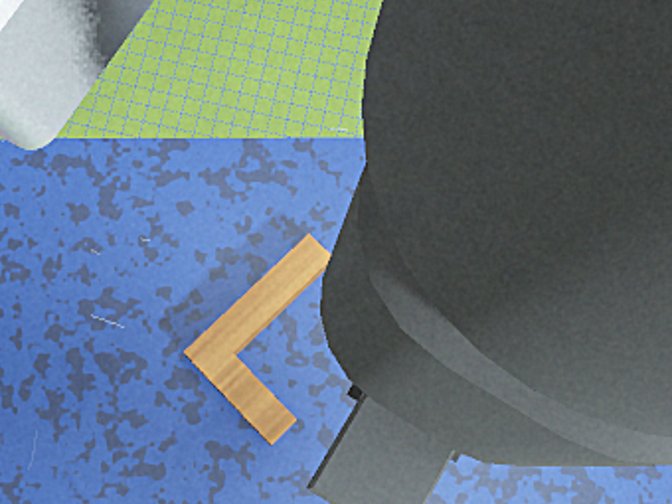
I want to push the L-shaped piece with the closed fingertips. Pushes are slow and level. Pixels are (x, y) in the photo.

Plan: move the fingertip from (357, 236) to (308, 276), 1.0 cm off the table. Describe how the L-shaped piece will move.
It slides along with almost no turn.
